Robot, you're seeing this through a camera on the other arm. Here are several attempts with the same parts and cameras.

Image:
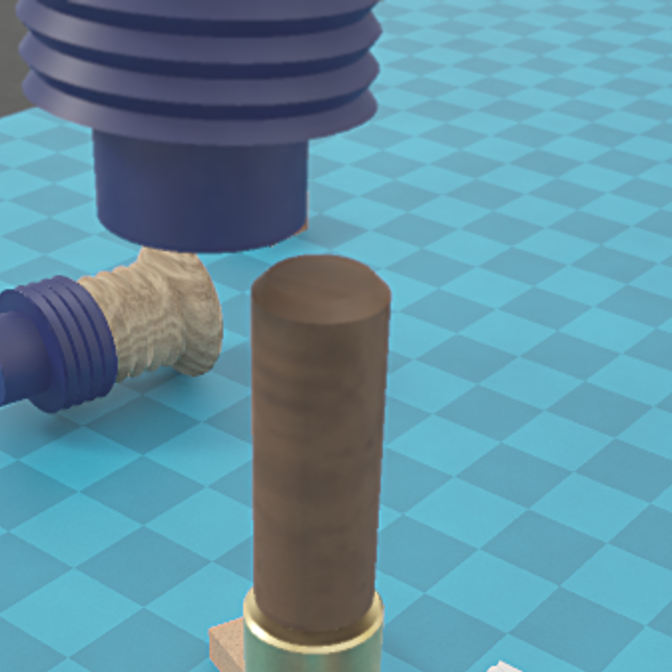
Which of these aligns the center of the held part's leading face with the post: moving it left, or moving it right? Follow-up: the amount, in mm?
right, 13.8 mm
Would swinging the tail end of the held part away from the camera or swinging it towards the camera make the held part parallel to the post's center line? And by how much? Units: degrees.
towards, 2 deg
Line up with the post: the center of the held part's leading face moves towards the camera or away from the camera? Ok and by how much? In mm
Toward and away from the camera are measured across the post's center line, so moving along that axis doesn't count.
towards, 4.9 mm
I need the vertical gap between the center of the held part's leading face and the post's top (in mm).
5.2 mm

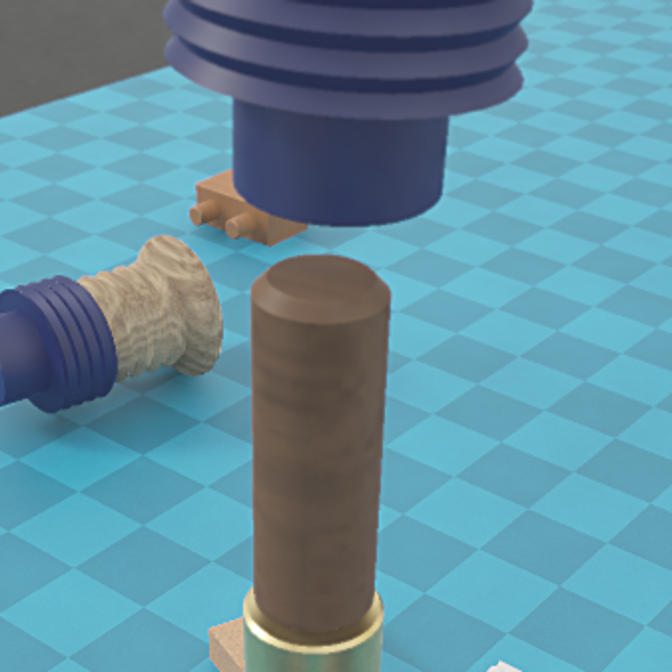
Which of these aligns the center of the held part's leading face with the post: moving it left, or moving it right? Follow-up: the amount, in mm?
left, 1.6 mm
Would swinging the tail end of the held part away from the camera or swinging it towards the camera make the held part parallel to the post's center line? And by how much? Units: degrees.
0 deg
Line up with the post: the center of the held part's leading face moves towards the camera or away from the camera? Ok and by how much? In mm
towards, 4.9 mm
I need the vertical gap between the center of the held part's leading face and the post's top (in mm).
9.0 mm

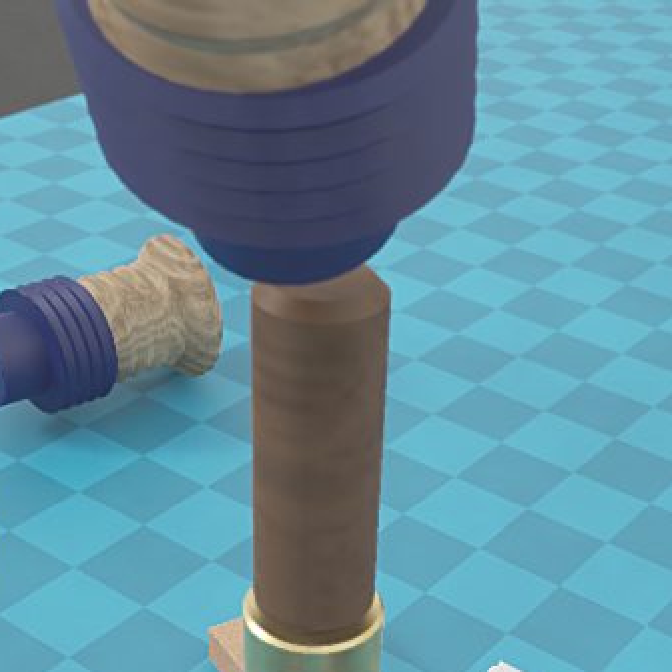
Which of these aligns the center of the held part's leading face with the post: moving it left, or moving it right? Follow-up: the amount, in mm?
right, 3.0 mm
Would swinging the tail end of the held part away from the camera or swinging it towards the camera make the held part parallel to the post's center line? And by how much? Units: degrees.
away, 27 deg
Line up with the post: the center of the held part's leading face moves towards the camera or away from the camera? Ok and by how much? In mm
away, 1.4 mm
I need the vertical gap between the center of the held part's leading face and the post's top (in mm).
9.7 mm
